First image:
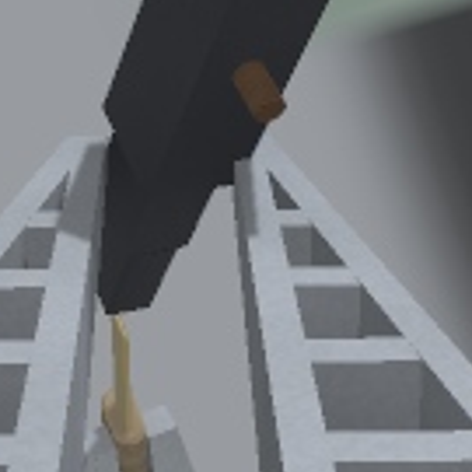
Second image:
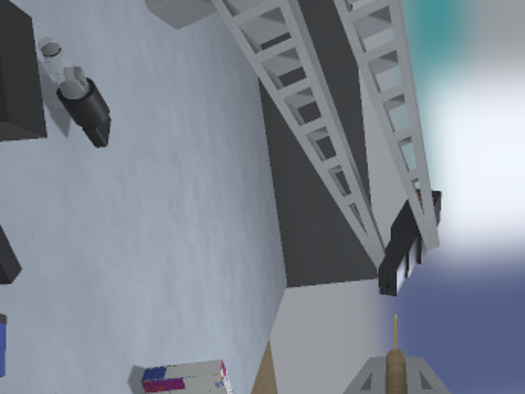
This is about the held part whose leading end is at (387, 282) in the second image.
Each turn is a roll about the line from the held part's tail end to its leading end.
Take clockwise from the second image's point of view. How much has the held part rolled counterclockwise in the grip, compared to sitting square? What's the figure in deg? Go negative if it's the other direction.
-23
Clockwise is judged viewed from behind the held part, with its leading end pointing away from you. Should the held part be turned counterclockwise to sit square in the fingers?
No
